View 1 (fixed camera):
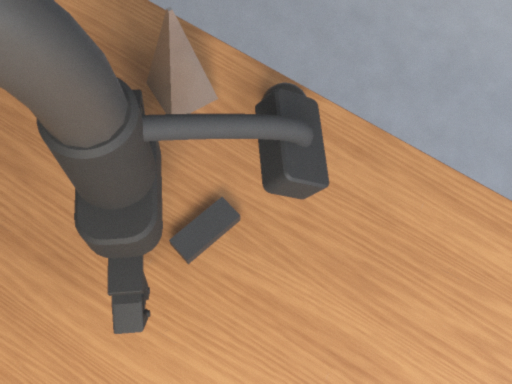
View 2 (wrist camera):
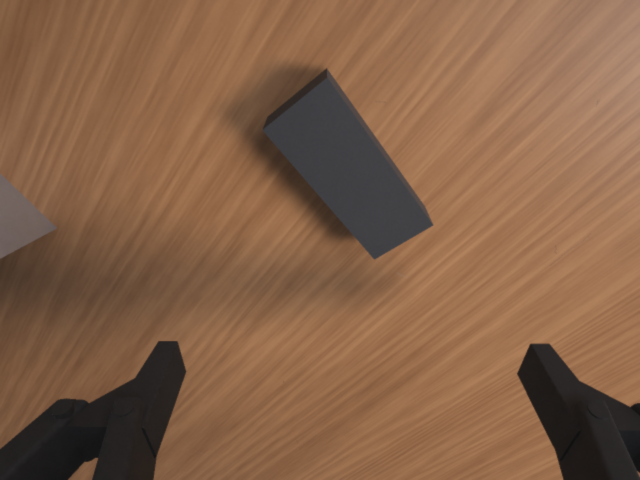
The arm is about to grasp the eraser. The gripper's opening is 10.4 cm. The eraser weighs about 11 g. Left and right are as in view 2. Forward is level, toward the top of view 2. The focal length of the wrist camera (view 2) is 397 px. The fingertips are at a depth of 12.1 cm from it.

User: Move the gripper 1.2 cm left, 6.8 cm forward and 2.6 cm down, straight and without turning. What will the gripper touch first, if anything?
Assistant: Nothing
